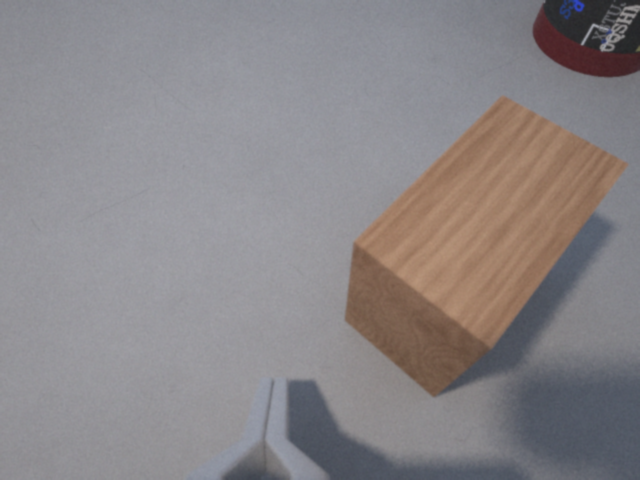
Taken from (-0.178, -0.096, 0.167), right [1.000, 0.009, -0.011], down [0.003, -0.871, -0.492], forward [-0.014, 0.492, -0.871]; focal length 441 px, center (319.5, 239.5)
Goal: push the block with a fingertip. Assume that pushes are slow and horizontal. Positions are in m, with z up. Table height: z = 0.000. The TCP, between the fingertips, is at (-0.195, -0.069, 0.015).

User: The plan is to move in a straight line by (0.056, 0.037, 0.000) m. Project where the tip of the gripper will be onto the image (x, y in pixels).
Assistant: (430, 291)

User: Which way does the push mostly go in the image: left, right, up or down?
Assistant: right

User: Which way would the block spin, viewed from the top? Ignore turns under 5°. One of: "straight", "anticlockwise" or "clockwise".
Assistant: straight
